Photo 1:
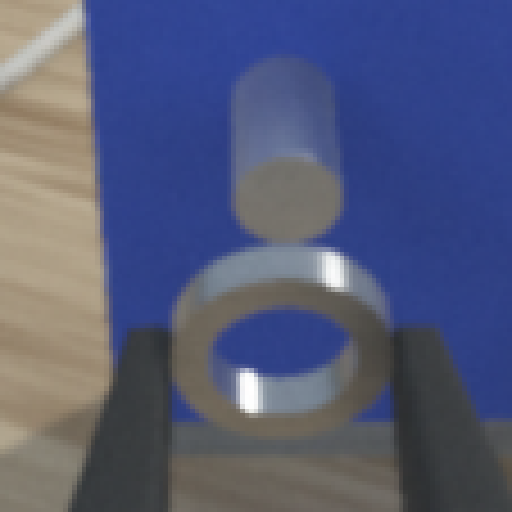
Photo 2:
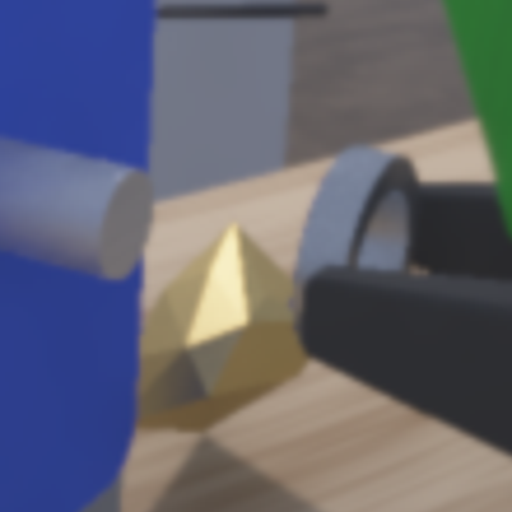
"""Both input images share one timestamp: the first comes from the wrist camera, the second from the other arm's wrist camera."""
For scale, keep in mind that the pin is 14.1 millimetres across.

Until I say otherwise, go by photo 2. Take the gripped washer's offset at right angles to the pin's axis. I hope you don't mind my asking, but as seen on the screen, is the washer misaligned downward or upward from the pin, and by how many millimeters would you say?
Upward, 2.9 mm

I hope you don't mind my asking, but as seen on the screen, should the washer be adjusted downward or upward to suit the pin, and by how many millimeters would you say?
Downward, 2.9 mm

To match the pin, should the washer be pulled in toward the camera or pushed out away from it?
Pushed out

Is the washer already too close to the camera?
Yes
